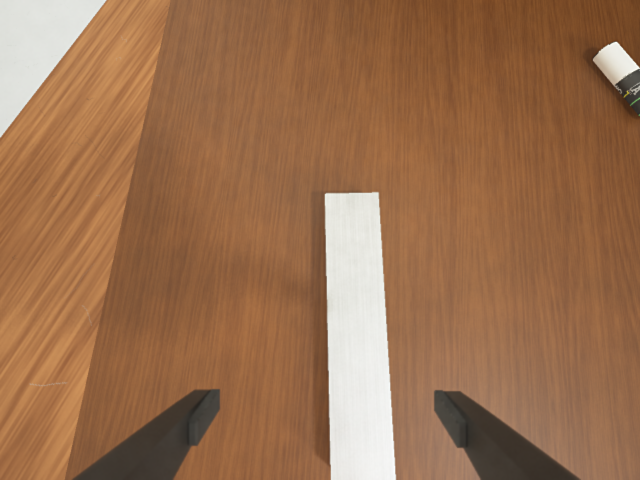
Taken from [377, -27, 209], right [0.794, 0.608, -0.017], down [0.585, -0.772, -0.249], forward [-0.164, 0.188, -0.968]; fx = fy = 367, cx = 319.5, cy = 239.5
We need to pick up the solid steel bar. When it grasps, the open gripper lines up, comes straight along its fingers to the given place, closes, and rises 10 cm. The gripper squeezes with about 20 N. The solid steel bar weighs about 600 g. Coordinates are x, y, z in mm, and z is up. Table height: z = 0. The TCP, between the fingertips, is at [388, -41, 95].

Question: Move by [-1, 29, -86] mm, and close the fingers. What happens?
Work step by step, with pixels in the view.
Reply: Open fingertips: [301, 322] and [416, 323]
Their height above the table: 9 mm
Way in: clear.
The fingers overlap it by 11 mm from their tips.
Width at the pads: 29 mm
Once gripped, the pads press on it head-on.
Weight: about 600 g
Center of mass: [355, 324]
The pads can hold that.
Answer: It's held firmly, and lifts cleanly.

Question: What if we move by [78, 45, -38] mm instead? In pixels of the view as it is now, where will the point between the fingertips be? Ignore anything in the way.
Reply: [565, 417]

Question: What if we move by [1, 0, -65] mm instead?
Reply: [328, 376]

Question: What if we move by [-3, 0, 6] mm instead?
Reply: [317, 395]

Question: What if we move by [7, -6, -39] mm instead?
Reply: [331, 405]

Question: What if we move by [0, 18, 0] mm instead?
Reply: [363, 347]

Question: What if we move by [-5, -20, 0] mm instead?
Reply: [268, 448]
